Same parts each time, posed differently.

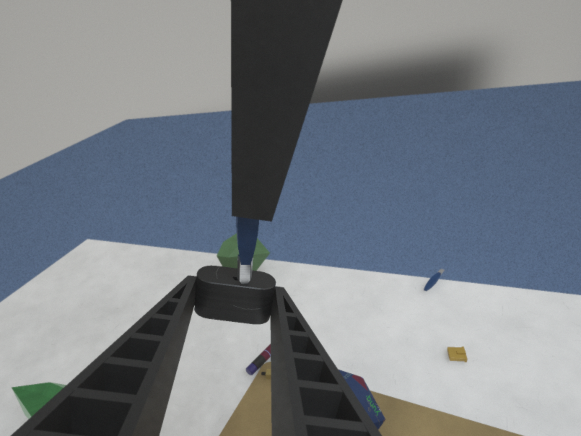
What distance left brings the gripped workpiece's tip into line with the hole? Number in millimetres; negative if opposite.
2
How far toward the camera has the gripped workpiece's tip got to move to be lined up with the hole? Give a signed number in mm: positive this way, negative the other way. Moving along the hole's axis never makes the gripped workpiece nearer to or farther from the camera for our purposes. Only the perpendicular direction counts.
-3
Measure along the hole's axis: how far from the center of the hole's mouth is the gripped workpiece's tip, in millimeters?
0 mm

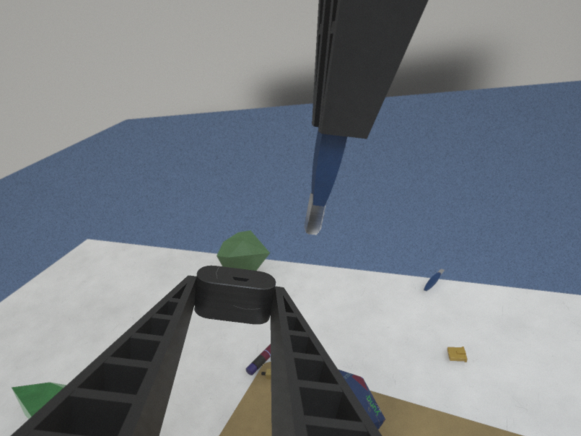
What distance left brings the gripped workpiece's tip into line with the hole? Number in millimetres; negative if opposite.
21
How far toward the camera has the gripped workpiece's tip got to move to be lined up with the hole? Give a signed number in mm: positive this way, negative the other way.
-14
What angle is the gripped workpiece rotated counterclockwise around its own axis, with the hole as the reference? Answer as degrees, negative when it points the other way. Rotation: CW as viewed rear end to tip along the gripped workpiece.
5
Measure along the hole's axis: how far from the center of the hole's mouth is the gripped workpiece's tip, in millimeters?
28 mm

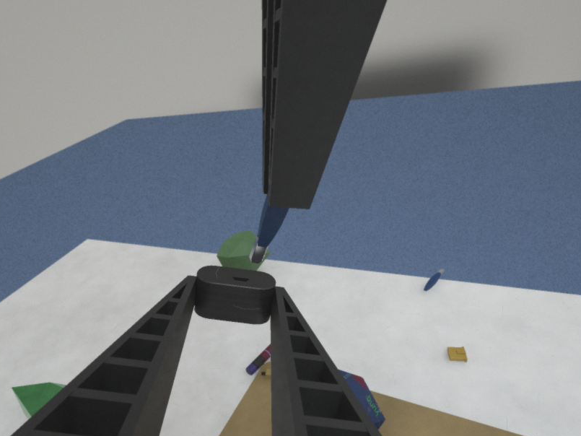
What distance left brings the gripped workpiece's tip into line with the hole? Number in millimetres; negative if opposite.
4
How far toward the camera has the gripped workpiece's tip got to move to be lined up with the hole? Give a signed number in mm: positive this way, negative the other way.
4
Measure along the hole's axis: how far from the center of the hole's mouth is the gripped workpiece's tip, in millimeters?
6 mm

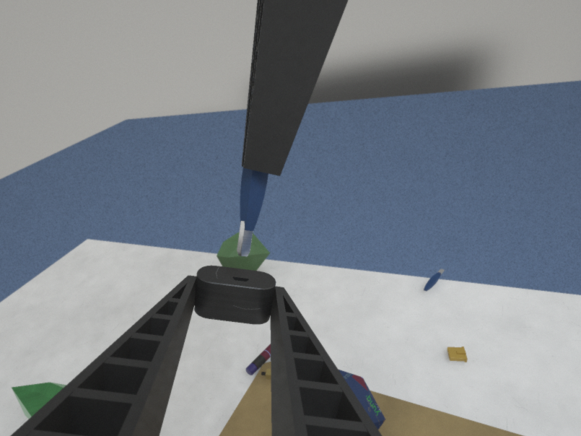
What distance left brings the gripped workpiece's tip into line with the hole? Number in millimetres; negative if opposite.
0
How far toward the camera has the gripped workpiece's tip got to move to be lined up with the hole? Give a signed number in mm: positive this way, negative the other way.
-2
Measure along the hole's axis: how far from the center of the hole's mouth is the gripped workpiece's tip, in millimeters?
11 mm
